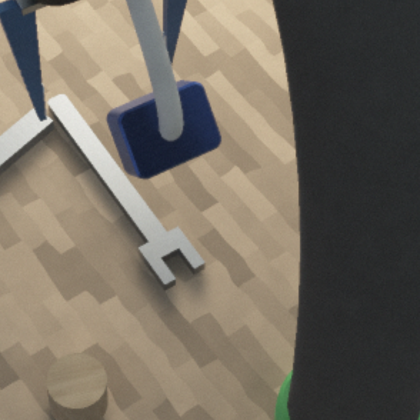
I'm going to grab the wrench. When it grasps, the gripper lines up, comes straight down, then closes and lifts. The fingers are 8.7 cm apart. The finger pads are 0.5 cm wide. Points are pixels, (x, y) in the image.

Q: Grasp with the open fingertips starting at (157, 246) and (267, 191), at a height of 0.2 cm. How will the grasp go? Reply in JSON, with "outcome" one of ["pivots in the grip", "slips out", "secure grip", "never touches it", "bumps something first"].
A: {"outcome": "bumps something first"}
